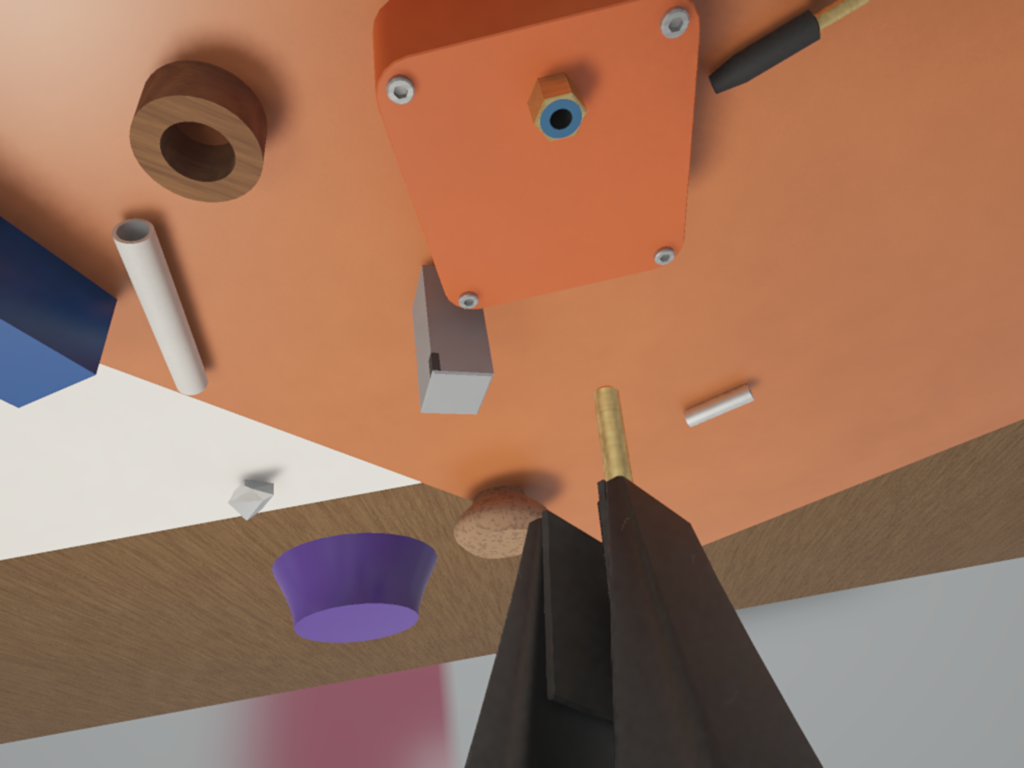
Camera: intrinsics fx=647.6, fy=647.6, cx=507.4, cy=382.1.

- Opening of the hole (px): [560, 119]
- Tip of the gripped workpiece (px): [605, 389]
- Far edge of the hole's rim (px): [563, 128]
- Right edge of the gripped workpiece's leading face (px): [614, 388]
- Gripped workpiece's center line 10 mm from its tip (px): [614, 449]
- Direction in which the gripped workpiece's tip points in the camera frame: [-0.06, -0.88, 0.47]
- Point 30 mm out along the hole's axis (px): [595, 219]
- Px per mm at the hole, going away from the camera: 4.5
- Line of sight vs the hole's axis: 34.3°
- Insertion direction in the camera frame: [-0.15, -0.80, 0.58]

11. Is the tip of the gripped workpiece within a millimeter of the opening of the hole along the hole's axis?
No
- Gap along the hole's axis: 57.9 mm

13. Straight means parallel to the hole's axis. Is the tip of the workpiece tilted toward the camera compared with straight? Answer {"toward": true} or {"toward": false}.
{"toward": true}

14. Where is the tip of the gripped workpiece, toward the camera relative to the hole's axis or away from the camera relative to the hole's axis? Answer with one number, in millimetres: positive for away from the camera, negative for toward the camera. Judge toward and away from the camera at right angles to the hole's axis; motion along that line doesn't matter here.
8.5

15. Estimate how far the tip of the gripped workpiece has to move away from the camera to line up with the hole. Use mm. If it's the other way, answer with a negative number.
-8.5

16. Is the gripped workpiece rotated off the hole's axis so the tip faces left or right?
Right

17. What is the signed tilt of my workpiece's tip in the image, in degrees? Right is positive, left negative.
6.9°
